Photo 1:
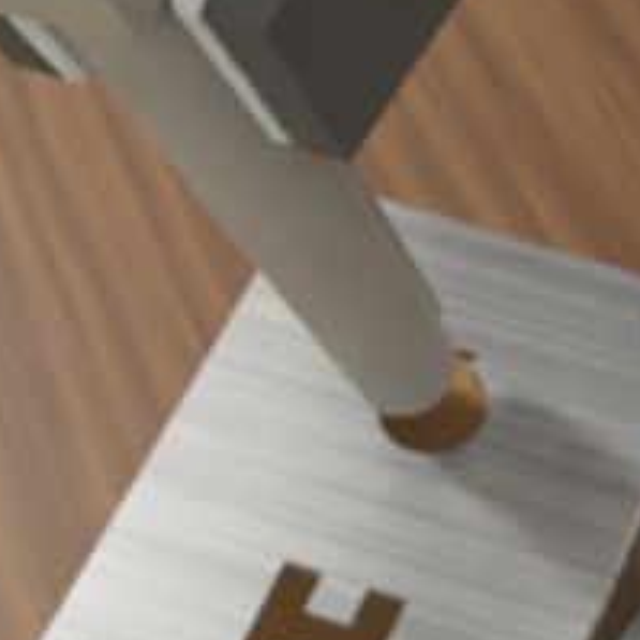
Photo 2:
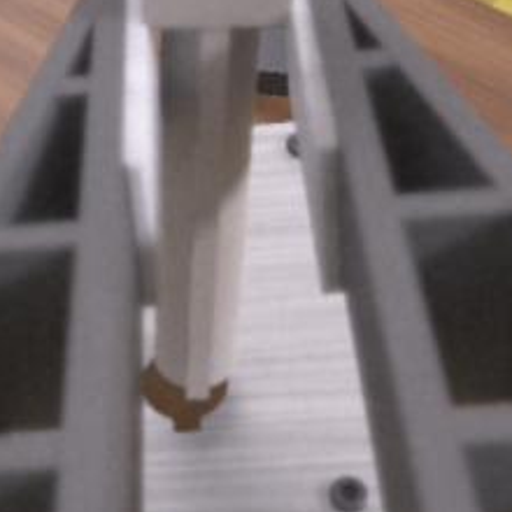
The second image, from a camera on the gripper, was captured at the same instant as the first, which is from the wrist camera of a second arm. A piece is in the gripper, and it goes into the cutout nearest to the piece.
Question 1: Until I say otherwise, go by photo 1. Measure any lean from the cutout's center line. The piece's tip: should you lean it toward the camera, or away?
toward
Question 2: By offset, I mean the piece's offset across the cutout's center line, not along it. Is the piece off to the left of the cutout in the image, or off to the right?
It's off to the left.
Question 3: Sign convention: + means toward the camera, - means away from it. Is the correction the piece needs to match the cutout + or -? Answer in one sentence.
The correction is +.
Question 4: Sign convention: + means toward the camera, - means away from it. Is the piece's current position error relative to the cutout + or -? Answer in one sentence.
The error is -.
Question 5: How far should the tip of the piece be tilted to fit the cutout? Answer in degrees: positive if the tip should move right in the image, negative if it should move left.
-11°
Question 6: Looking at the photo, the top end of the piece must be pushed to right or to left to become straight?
right
